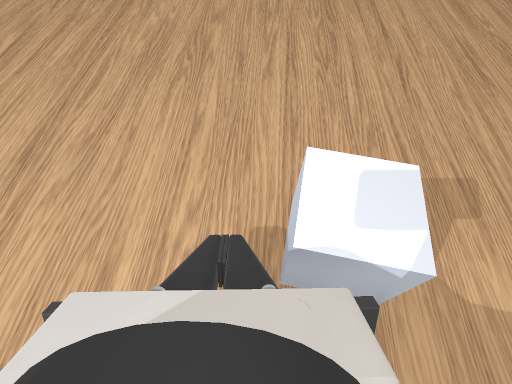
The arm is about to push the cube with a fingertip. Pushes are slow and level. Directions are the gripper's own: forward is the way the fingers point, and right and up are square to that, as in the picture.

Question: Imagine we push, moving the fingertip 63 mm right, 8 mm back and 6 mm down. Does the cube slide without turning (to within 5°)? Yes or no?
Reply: No

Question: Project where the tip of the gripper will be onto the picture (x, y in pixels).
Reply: (355, 264)

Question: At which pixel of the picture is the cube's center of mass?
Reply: (343, 228)
